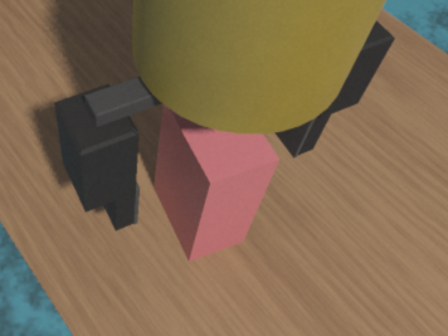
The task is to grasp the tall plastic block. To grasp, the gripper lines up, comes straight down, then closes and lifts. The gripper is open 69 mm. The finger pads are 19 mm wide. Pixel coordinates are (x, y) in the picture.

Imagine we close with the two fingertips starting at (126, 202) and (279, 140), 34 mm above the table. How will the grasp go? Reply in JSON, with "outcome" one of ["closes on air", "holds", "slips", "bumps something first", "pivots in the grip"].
{"outcome": "holds"}
